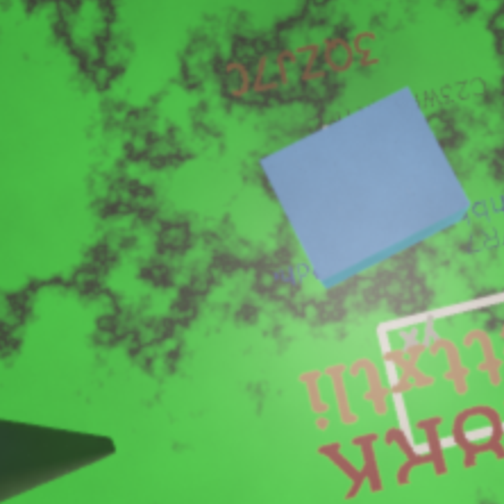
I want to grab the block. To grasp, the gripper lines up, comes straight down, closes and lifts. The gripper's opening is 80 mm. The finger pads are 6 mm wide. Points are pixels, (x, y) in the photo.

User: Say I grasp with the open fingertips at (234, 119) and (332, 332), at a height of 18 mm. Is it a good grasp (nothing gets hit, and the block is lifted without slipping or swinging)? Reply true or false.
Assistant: false
